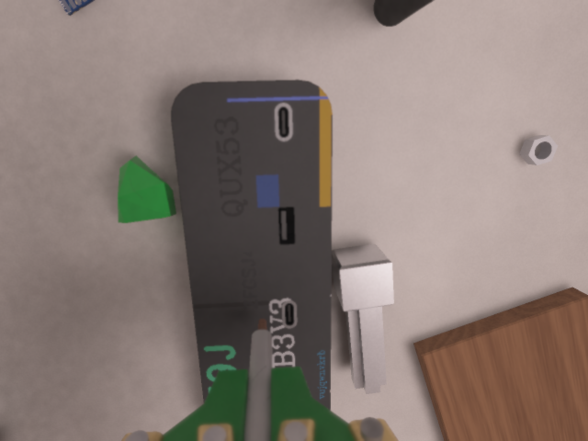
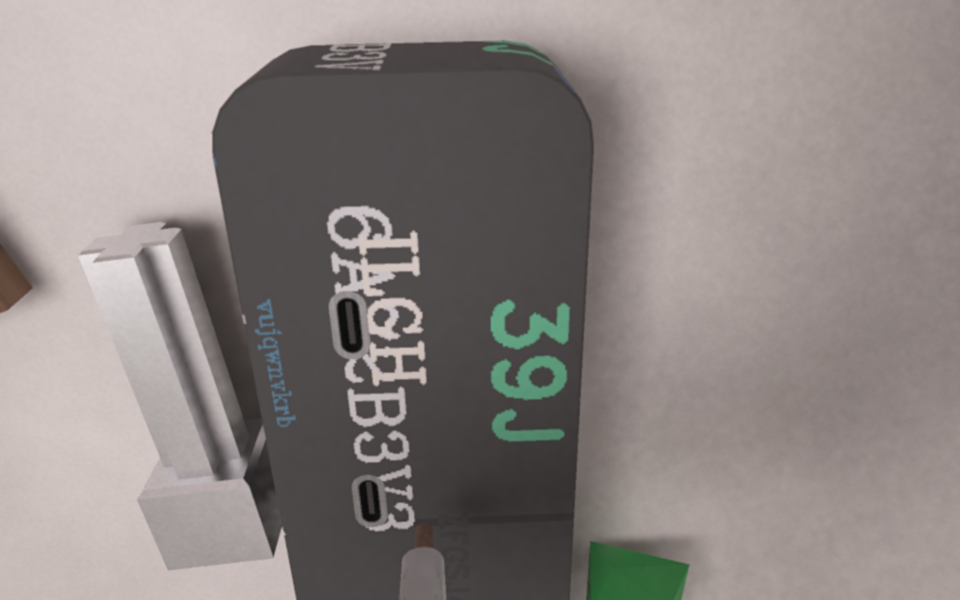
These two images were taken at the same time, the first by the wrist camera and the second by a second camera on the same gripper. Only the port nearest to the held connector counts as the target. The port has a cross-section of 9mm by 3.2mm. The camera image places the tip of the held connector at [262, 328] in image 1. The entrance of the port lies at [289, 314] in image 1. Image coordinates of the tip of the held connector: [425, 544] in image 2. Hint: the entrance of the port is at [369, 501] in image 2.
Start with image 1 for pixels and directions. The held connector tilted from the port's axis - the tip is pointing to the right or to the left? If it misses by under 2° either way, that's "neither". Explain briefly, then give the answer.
Tip at [262, 328]
30 mm back along its center line: [260, 410]
If it were straight, that would be at [260, 400]
The difference has a component of 1.3 px to the left
At about 4.18 px/mm, that's 1.3 / 4.18 = 0.3 mm
Its tail end leans asin(0.3 / 30) = 1° that way, so its tip points to the right
Answer: neither

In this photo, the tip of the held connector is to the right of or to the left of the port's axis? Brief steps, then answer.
Tip at [262, 328], port at [289, 314]
Gap along the axis ≈ 9.0 mm
Pushed straight in, it lands at [263, 314]
Its miss has a component of 26.1 px to the left
Scale that way ≈ 2.87 px/mm
Offset = 26.1 / 2.87 = 9.1 mm
Answer: Left

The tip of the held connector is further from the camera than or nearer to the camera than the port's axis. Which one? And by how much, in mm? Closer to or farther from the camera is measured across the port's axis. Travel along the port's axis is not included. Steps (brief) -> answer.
Image 1: tip at [262, 328], port at [289, 314]
Image 2: tip at [425, 544], port at [369, 501]
Let g be the gap along the axis, d the offset away from image 1's camera, and s the offset to the right in image 1
s ≈ -9.1 mm
In image 1 it looks 3.4 mm out along the axis: 0.52 g + 0.85 d + 0.06 s = 3.4
In image 2 it looks 5.4 mm out along the axis: 0.68 g - 0.72 d + 0.14 s = 5.4
Solving: g = 8.9 mm, d = -0.8 mm
Answer: 0.8 mm nearer

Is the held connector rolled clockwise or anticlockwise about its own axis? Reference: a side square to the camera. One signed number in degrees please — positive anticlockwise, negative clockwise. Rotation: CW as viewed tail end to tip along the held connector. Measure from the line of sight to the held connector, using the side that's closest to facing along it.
4

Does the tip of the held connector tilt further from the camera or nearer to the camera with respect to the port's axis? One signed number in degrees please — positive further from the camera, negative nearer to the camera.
-6
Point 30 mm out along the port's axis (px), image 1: [296, 374]
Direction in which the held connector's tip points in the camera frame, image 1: [-0.04, -0.37, 0.93]
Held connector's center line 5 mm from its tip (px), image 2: [424, 567]
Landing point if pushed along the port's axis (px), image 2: [426, 502]
